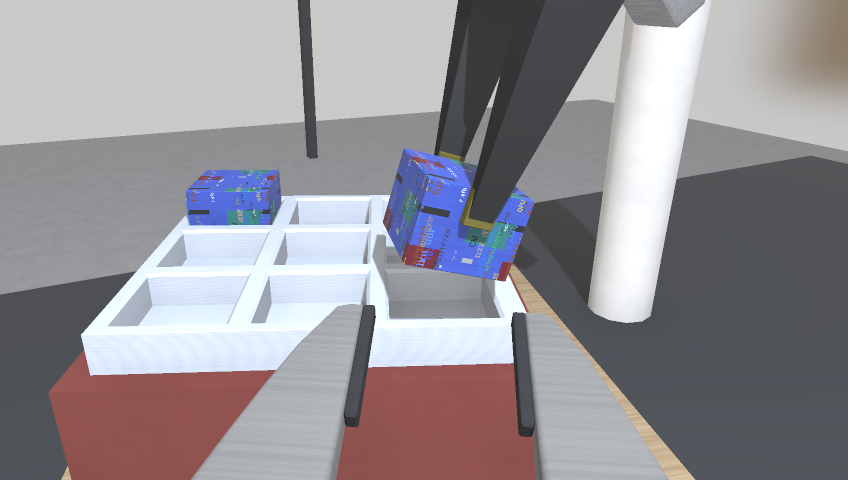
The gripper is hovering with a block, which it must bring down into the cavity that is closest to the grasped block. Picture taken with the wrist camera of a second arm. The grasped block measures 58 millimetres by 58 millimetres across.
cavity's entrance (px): [440, 291]
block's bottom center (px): [440, 251]
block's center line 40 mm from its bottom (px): [462, 184]
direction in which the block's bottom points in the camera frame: [-0.28, 0.91, 0.32]
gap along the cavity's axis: 24.6 mm
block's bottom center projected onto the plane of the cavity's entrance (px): [439, 290]
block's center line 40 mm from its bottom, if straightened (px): [442, 182]
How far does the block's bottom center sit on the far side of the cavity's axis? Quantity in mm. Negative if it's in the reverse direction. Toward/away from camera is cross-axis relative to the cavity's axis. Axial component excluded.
+1.5
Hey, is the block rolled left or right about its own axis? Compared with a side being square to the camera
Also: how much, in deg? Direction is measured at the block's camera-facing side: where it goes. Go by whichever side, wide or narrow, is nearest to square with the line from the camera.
right, 22.4°
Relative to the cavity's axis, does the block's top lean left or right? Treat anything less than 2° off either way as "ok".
right
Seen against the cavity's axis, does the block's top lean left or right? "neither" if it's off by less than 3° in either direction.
right
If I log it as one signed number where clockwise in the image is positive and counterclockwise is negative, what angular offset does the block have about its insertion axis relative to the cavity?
-10.0°
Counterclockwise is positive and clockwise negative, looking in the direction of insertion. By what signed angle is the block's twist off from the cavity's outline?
+10.0°
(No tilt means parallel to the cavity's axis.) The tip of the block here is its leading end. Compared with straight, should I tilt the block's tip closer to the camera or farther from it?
Farther from the camera.
